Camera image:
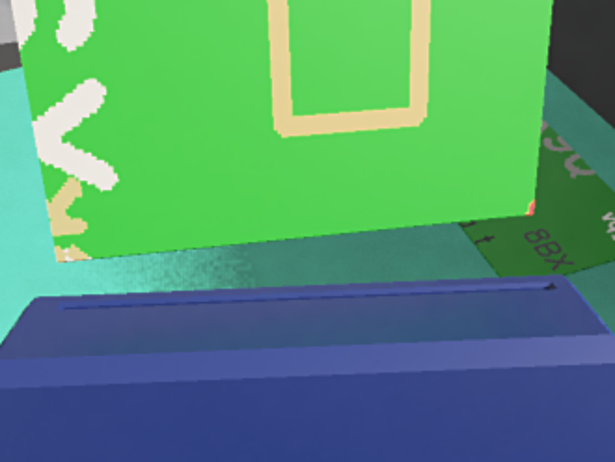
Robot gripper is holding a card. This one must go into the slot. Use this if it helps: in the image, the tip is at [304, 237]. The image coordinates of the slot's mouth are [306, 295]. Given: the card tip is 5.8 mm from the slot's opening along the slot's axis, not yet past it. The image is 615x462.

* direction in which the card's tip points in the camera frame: [0.04, 0.86, 0.50]
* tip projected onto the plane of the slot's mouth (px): [305, 287]
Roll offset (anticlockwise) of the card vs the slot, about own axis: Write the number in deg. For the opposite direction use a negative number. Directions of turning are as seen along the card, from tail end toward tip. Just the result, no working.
11
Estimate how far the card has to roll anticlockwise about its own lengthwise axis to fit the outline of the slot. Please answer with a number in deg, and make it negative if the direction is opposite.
-11
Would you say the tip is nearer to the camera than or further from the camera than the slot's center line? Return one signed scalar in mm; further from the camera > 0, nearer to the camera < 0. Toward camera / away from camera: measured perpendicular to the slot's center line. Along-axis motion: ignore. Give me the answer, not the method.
2.9
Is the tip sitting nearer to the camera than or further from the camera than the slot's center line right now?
further
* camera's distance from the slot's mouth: 10.5 cm
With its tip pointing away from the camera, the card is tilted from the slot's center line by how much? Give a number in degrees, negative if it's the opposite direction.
1
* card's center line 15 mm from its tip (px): [299, 96]
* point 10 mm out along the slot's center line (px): [302, 206]
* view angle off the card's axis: 72°
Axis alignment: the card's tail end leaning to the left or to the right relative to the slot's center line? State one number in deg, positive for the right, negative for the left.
0
